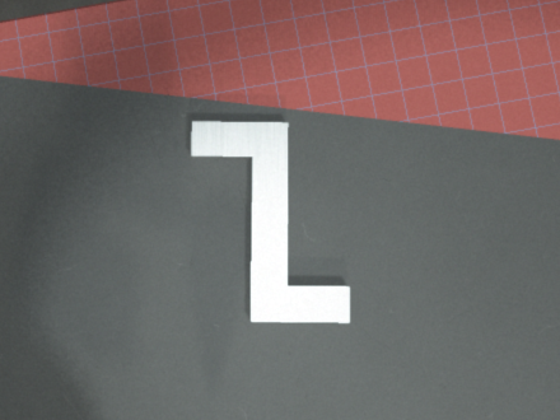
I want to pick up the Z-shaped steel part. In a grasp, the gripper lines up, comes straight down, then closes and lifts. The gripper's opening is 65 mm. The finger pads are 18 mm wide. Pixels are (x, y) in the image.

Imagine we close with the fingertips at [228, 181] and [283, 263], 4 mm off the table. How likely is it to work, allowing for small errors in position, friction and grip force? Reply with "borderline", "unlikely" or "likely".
unlikely
